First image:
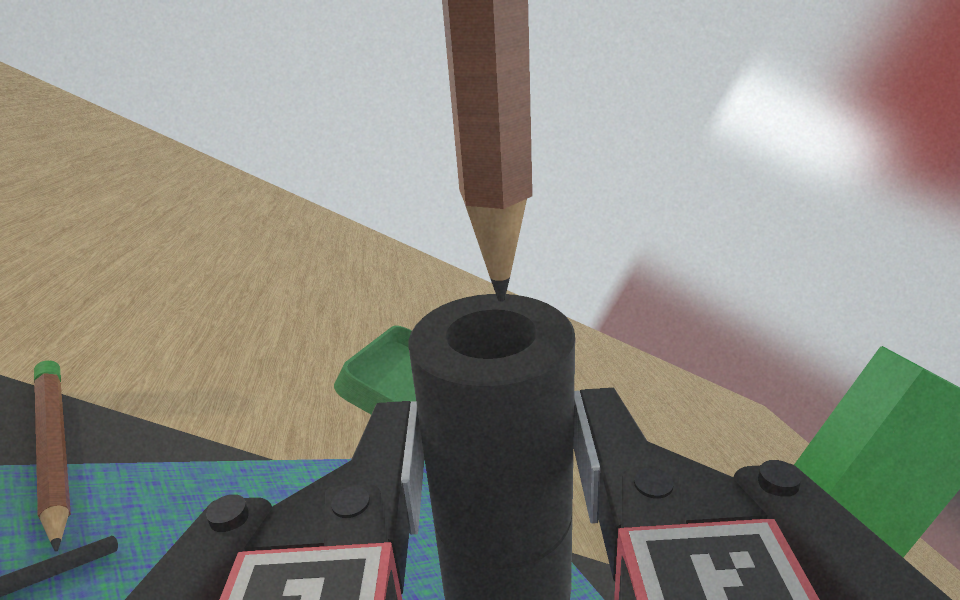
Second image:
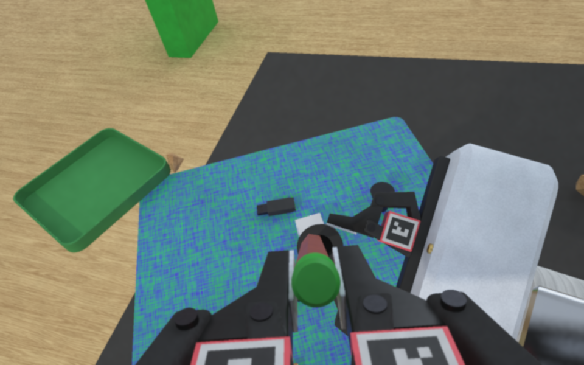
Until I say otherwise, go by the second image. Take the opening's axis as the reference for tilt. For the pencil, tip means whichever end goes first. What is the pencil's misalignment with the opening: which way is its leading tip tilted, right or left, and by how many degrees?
Left, 3.5 degrees

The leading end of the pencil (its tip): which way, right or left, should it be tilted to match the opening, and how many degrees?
Right, 3.5°

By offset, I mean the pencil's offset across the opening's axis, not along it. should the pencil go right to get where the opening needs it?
yes

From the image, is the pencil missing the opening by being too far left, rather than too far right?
Yes

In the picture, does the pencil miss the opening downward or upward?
It misses upward in the picture.

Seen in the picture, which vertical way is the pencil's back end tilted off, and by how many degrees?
Down, 1.6°

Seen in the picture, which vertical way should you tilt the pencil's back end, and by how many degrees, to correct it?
Up, 1.6°

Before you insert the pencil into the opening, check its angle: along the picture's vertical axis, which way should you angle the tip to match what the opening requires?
Down
